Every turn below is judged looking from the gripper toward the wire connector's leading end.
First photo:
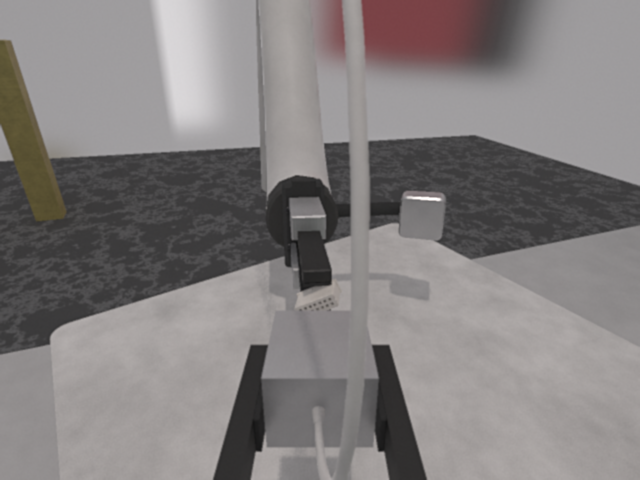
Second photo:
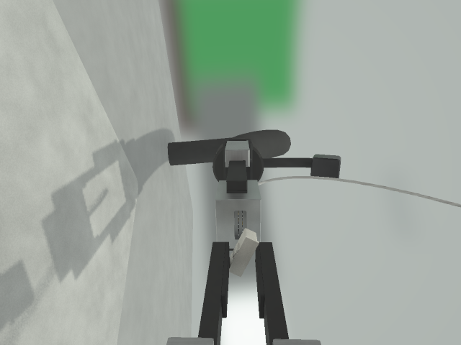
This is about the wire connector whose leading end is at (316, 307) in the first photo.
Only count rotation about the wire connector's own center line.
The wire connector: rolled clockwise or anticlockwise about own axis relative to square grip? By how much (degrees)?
26.4° clockwise
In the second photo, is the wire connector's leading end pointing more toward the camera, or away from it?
away
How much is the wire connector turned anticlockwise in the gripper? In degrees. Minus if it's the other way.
-26.4
